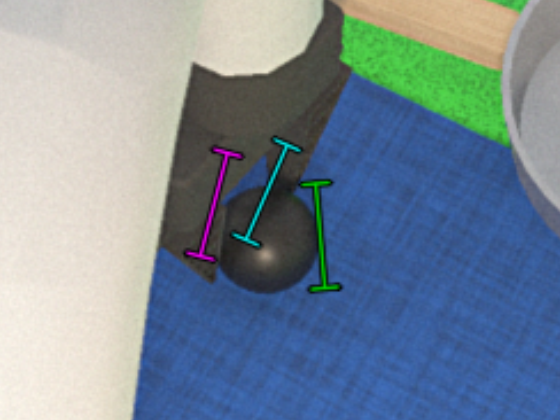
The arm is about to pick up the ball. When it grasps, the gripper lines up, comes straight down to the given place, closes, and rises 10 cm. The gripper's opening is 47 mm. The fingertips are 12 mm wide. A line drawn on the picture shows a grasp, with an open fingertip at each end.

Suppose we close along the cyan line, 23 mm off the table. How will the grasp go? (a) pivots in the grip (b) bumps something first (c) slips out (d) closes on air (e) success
b
